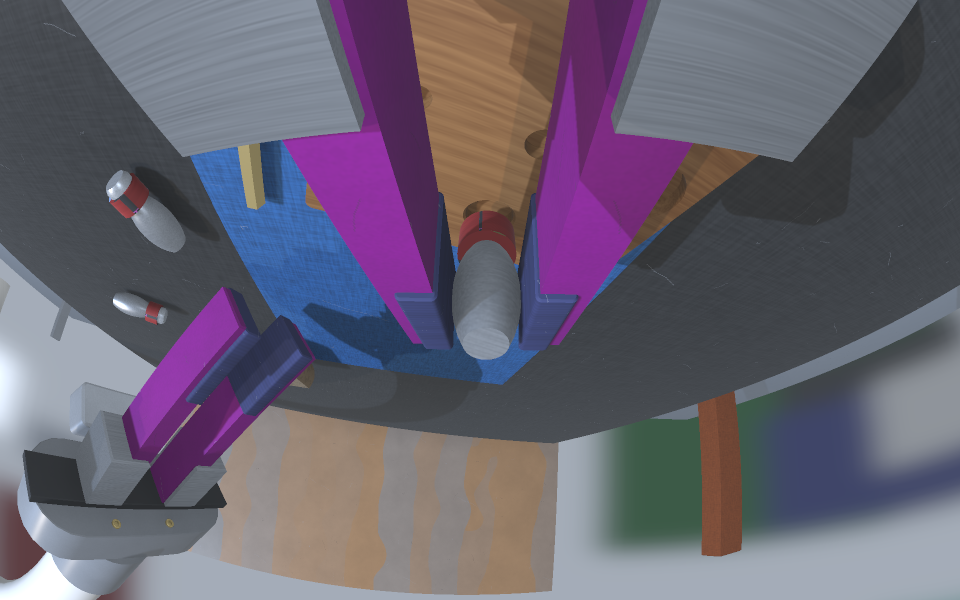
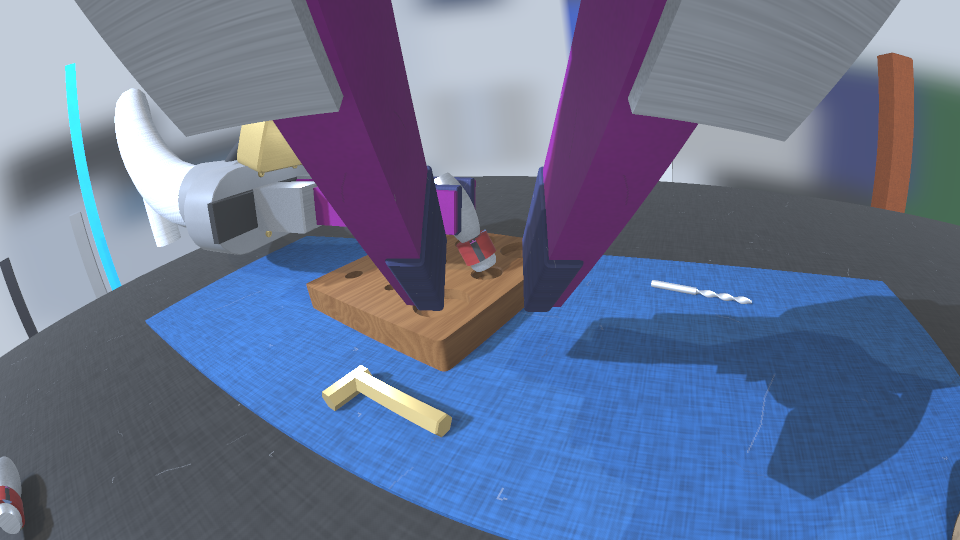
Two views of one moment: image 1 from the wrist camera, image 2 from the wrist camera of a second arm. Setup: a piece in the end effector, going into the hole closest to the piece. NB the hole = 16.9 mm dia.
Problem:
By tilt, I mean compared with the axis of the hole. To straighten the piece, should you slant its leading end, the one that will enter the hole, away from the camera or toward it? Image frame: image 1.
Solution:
toward
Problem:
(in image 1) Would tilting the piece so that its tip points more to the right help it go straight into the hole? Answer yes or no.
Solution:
yes
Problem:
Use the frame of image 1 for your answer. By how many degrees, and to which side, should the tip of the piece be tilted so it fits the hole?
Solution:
2° to the right
